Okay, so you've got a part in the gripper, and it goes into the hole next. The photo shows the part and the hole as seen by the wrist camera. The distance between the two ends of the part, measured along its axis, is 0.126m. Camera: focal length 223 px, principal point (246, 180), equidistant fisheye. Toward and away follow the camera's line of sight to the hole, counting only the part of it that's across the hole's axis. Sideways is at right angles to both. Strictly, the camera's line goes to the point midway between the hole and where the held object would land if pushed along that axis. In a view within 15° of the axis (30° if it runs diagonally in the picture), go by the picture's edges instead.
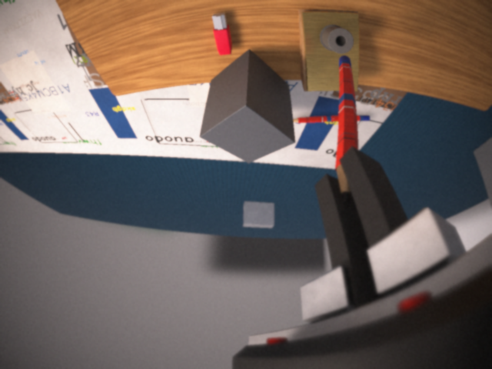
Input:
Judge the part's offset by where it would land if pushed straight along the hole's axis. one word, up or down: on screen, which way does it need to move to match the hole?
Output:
up
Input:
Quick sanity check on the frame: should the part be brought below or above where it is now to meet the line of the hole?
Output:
Above
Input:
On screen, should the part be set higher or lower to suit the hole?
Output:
higher
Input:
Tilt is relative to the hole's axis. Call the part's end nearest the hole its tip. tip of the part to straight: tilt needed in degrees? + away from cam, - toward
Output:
-9.4°
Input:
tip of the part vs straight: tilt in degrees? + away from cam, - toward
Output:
+9.4°
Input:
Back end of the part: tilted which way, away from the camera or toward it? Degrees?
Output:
Toward the camera, 9.4°
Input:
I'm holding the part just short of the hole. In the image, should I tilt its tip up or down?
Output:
Down
